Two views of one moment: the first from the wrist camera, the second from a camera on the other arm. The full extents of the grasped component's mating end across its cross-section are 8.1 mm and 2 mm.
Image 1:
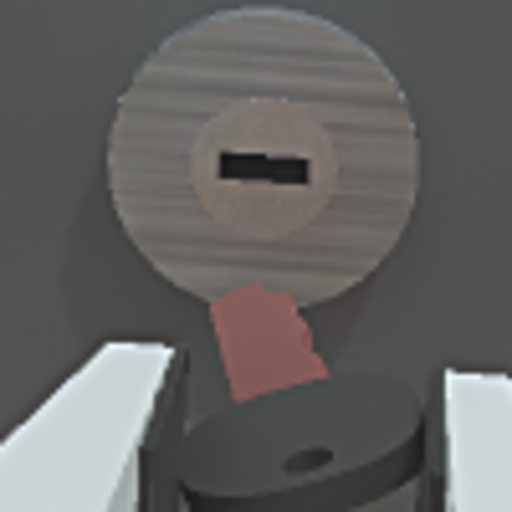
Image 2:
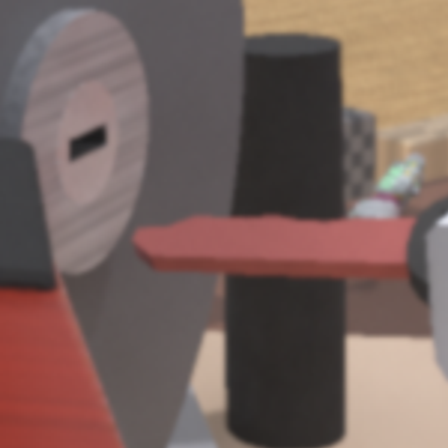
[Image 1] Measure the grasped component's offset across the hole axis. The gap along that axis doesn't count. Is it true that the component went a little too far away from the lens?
Yes
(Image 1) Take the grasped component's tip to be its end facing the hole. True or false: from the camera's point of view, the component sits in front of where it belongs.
False
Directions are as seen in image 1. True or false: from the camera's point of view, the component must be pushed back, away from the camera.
False
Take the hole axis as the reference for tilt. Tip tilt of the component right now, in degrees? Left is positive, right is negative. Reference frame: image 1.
+7°
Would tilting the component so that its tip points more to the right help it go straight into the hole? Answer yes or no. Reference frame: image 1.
yes
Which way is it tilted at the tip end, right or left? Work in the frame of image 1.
left
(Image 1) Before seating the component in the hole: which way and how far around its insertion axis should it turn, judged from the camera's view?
clockwise 18°
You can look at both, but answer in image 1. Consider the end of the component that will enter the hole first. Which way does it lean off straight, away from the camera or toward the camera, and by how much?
Away from the camera, 5°
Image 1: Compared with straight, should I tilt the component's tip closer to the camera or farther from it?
Closer to the camera.
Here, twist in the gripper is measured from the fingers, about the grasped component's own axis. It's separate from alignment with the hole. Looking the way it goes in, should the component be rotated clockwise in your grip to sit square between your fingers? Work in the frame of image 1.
Yes
